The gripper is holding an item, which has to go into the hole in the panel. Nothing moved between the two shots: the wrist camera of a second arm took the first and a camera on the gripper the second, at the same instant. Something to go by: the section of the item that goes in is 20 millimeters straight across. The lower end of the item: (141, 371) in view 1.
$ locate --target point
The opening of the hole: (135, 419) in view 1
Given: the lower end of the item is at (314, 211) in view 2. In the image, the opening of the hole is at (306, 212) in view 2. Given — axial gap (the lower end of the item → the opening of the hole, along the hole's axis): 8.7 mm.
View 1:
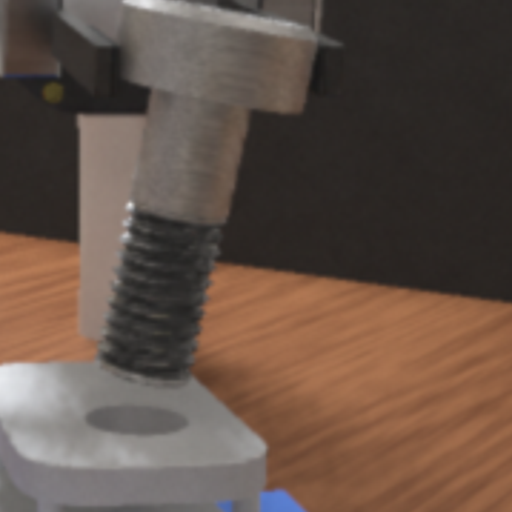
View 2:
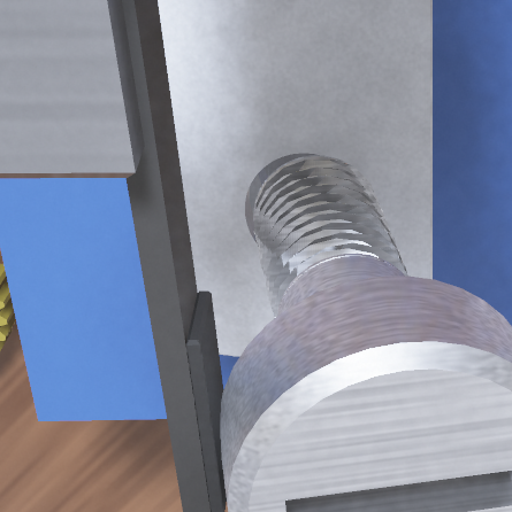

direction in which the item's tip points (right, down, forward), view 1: [-0.19, 0.97, 0.13]
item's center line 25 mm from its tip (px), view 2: (338, 288)
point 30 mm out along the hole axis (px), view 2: (294, 292)
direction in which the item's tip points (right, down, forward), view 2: [-0.20, -0.58, 0.79]
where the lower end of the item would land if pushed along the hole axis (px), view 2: (317, 191)
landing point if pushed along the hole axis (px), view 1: (140, 414)
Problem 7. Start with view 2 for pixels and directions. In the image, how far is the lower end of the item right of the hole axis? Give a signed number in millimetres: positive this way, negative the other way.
1.2
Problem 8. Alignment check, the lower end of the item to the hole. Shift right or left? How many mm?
1.2 mm left
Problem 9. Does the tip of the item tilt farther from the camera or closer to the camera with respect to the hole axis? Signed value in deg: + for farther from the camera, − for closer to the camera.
-1
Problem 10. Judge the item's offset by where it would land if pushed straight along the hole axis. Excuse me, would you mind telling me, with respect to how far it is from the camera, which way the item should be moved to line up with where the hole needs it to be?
Farther from the camera
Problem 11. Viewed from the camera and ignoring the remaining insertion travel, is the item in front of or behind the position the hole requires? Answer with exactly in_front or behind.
in_front
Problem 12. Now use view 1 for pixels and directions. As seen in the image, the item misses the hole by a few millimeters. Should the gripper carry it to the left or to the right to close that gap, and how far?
To the left, 1.0 mm
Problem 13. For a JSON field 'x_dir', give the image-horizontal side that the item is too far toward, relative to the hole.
right
